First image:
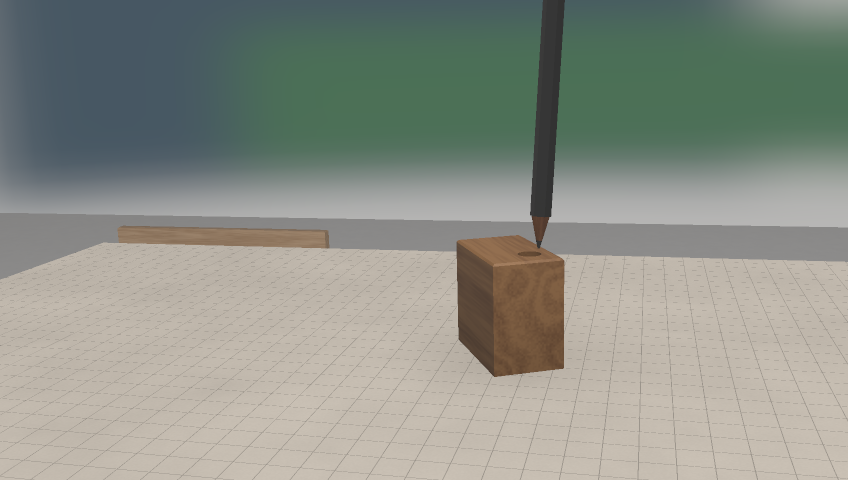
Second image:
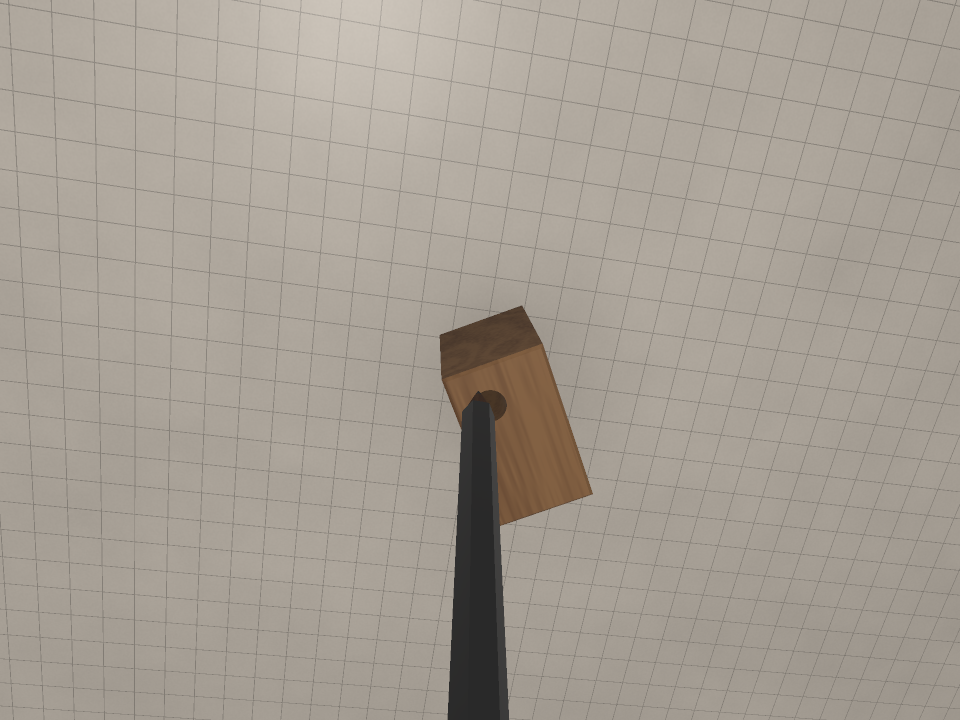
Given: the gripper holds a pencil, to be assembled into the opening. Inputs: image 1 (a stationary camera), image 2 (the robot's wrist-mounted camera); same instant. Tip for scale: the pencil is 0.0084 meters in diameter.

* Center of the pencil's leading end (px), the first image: (538, 248)
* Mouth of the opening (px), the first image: (529, 253)
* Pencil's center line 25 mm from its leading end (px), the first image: (542, 185)
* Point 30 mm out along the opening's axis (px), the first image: (529, 180)
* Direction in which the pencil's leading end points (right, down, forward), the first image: [-0.04, 0.99, 0.14]
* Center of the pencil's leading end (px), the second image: (478, 392)
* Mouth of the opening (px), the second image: (489, 406)
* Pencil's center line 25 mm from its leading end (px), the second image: (478, 437)
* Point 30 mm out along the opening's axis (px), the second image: (500, 453)
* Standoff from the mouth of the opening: 3 mm
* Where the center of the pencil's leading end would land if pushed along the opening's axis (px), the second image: (477, 388)
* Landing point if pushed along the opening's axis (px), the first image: (538, 256)
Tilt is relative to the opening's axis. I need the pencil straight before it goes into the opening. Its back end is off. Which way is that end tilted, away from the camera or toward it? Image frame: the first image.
Away from the camera.
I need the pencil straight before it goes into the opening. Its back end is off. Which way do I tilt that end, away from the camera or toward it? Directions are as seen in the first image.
Toward the camera.
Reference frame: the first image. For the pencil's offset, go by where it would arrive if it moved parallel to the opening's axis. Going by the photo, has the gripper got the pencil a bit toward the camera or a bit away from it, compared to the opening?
A bit toward the camera, 5 mm.
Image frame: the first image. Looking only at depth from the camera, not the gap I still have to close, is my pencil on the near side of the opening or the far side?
It's on the near side.
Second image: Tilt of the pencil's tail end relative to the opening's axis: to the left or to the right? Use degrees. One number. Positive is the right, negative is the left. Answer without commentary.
-4
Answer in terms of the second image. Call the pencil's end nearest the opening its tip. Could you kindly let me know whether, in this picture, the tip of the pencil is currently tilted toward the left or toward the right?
The tip is tilted toward the right.
